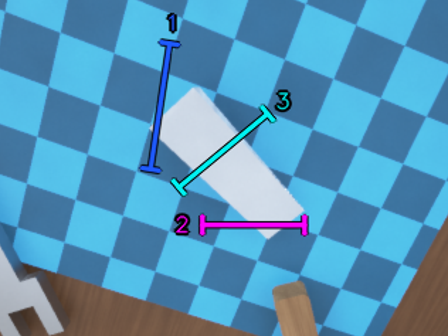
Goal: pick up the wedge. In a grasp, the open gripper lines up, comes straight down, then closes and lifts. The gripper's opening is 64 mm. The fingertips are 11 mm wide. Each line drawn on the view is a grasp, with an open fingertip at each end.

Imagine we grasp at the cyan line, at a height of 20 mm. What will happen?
It's held firmly, and lifts cleanly.
